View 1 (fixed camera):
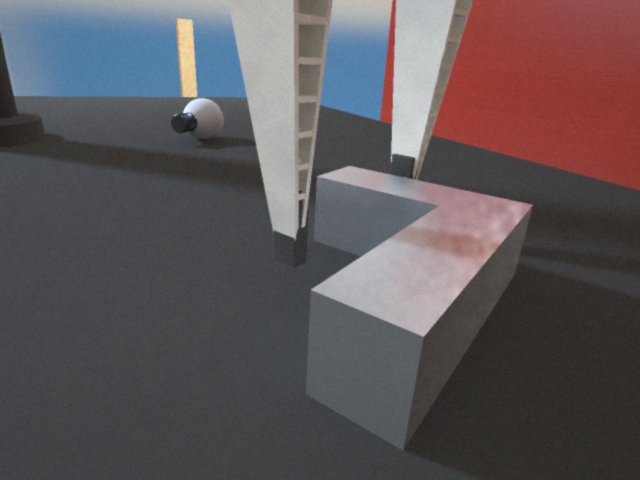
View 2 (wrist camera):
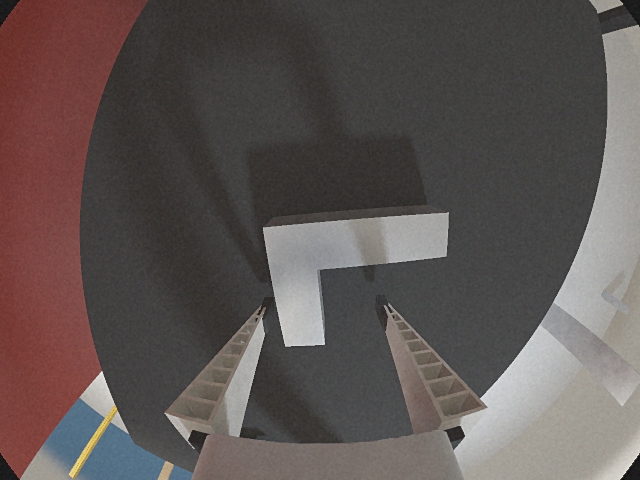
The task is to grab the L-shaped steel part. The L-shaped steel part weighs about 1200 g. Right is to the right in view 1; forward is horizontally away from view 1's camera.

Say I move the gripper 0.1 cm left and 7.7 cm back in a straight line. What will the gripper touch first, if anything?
The L-shaped steel part
